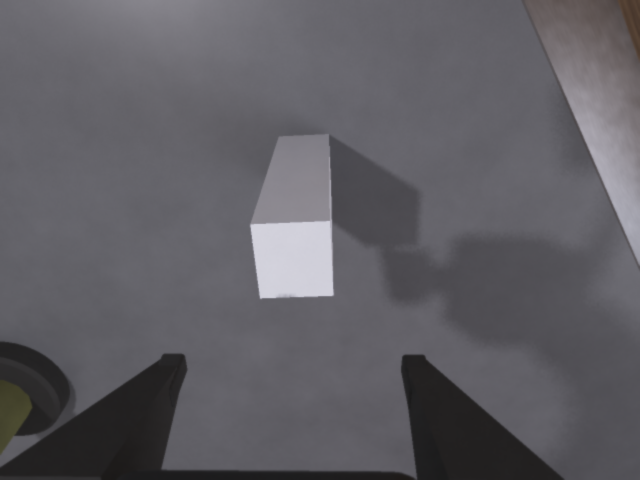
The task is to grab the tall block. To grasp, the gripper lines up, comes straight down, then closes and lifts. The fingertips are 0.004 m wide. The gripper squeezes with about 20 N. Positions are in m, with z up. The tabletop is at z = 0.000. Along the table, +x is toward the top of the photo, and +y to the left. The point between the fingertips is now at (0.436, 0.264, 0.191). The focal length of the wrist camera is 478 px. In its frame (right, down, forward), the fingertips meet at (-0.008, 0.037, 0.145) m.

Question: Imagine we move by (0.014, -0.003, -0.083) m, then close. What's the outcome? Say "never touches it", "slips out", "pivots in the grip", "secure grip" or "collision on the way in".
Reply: secure grip

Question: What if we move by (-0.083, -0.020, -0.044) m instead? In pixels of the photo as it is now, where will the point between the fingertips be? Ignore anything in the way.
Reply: (348, 434)

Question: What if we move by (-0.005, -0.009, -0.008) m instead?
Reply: (323, 358)

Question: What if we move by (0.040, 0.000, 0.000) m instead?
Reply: (289, 246)

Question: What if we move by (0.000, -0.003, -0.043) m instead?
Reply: (309, 285)
